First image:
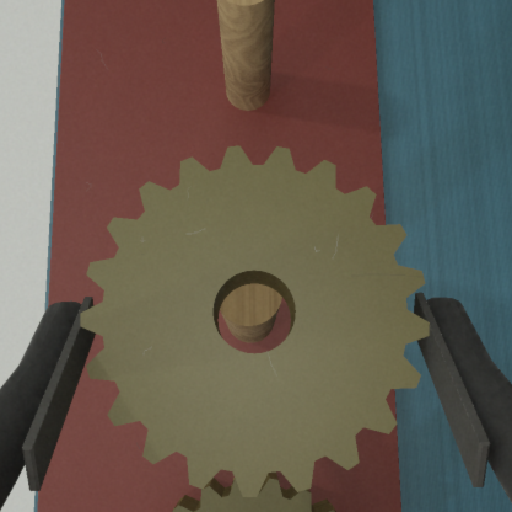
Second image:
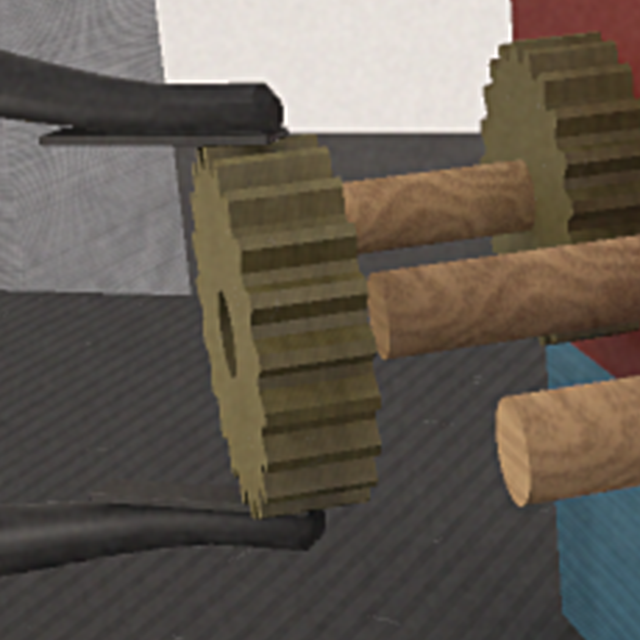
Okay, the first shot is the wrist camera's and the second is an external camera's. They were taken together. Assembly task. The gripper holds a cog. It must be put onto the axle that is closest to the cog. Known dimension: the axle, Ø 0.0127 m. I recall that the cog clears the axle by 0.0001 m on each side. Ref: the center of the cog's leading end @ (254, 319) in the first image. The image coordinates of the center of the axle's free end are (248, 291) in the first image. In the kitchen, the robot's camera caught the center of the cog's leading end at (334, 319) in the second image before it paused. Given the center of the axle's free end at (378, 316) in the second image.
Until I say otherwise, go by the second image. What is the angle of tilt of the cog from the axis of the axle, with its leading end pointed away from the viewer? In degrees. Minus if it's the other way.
0.0

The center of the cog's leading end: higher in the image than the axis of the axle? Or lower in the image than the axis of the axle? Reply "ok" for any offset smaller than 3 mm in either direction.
ok

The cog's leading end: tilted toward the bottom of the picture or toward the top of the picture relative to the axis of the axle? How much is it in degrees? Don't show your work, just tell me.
0.0°

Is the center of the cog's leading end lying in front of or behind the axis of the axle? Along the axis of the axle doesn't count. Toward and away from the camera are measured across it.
behind

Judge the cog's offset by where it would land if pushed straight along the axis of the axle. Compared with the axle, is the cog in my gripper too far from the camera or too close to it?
It's too far from the camera.

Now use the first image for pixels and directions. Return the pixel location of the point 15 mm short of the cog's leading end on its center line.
(254, 311)

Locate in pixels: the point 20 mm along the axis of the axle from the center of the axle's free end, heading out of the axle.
(247, 276)

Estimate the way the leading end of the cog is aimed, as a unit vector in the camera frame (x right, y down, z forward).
[0.01, 0.23, 0.97]

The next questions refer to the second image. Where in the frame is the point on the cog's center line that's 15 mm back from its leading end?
(233, 333)

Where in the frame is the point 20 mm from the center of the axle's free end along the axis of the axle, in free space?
(241, 336)

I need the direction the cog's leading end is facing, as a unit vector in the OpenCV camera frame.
[0.96, -0.16, 0.24]

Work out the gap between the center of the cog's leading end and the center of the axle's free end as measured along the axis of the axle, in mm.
5.3 mm

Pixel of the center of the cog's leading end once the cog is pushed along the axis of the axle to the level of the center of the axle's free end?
(369, 314)

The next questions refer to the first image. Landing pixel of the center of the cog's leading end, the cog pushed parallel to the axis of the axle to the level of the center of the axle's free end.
(254, 322)
